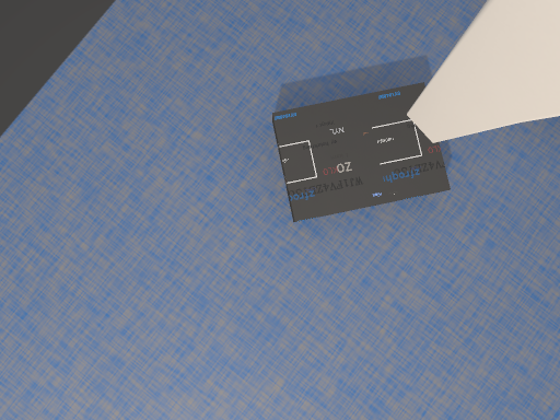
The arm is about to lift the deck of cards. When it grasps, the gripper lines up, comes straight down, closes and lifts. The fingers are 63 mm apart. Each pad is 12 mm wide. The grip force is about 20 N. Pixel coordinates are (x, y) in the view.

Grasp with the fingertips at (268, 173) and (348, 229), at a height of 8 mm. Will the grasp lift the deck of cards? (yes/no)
no
